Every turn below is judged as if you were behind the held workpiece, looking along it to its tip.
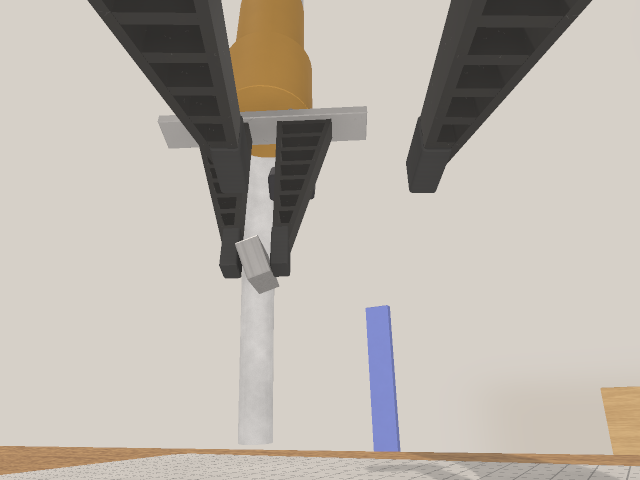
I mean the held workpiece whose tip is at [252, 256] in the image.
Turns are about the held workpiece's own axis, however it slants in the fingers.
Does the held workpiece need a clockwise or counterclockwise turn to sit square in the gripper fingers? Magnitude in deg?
19 degrees counterclockwise
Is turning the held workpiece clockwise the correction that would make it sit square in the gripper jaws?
no
